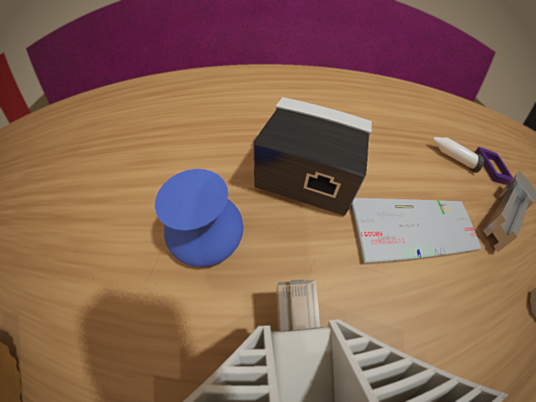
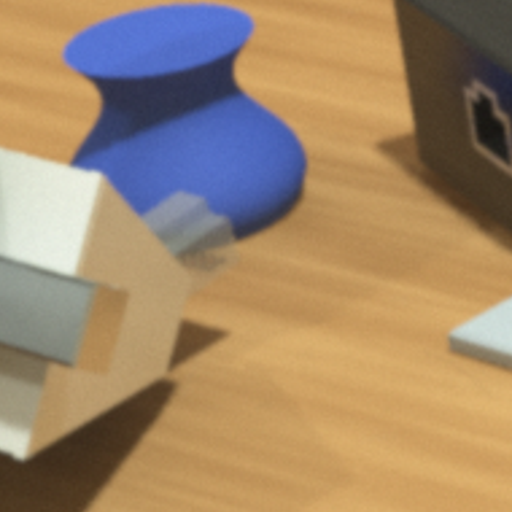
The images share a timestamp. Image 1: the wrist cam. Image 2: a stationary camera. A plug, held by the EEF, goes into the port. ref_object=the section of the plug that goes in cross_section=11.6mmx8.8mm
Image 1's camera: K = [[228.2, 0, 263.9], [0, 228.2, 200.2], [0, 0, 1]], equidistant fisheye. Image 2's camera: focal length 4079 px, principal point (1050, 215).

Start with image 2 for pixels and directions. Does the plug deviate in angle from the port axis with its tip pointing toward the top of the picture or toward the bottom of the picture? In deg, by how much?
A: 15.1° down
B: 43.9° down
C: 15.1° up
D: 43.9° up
C
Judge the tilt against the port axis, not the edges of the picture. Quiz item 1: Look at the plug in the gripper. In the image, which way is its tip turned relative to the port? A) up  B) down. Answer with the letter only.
A
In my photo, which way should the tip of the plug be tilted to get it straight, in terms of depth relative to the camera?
Toward the camera
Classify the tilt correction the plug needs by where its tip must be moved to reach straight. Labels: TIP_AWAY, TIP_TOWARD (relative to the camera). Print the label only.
TIP_TOWARD
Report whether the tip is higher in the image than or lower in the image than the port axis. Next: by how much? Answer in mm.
lower, 1.3 mm
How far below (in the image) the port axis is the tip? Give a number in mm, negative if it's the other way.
1.3
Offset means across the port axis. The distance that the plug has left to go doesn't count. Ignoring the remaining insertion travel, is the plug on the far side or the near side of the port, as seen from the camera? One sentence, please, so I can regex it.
It is on the near side.
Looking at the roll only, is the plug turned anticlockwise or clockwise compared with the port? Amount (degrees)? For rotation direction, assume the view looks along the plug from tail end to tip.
clockwise, 2.3°
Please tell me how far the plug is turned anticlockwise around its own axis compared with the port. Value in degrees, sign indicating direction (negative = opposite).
-2.3
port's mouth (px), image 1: (321, 185)
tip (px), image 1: (295, 283)
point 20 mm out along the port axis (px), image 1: (309, 225)
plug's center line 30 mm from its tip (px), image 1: (300, 376)
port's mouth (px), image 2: (491, 132)
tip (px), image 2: (203, 230)
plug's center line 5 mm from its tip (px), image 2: (176, 248)
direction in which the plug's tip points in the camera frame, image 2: [0.56, -0.48, 0.67]
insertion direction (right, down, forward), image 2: [0.85, -0.29, 0.44]
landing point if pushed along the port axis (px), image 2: (496, 140)
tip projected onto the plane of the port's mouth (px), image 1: (325, 188)
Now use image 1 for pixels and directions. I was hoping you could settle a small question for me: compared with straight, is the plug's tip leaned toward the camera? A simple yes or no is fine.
Yes
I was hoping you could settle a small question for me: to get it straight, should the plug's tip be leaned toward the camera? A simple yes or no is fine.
No
